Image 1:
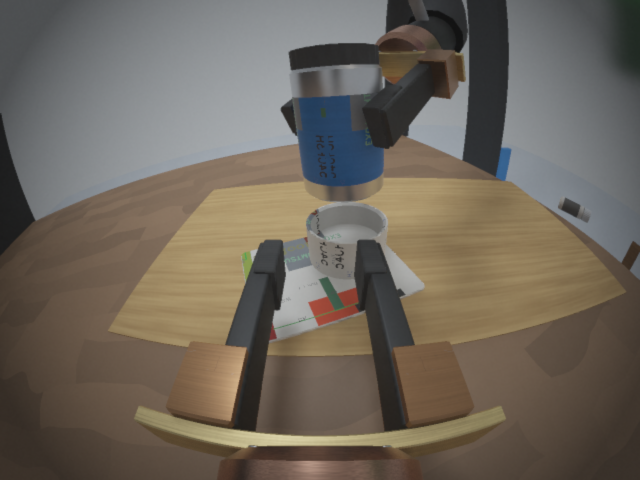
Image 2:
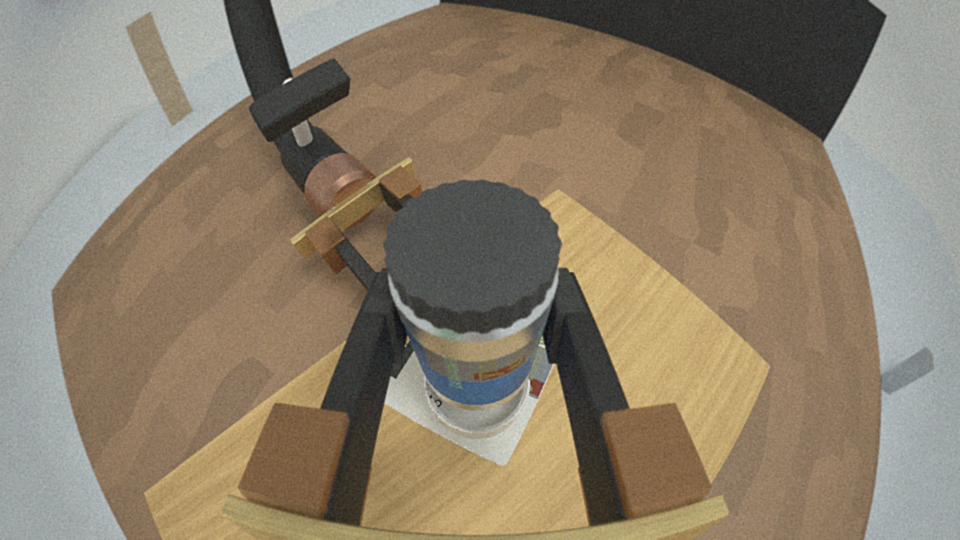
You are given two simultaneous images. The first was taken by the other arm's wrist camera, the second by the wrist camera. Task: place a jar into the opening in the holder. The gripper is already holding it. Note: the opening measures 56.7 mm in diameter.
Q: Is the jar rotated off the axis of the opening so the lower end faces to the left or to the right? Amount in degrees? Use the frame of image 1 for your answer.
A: 1 degree right
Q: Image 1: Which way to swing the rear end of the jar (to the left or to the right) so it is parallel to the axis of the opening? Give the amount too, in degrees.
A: 1 degree right
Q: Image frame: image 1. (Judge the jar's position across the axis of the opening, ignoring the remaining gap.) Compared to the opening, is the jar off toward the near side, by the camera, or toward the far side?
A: Toward the near side, 2 mm.
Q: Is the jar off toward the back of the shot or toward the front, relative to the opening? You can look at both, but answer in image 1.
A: Toward the front
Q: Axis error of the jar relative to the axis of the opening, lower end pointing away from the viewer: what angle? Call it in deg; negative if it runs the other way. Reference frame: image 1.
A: 4
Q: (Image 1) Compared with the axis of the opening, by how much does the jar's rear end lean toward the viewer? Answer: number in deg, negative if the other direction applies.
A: 4
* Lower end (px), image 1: (343, 184)
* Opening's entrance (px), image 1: (346, 219)
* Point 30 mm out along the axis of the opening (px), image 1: (346, 183)
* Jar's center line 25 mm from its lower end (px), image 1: (341, 151)
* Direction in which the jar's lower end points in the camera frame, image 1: [0.10, 0.79, 0.61]
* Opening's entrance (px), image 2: (477, 380)
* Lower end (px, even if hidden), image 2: (476, 359)
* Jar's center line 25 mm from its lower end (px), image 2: (476, 338)
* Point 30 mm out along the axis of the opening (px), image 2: (477, 365)
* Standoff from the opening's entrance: 30 mm
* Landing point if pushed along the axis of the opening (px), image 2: (476, 376)
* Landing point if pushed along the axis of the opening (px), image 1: (344, 221)
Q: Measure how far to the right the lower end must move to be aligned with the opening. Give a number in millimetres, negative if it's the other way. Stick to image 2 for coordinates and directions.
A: 0
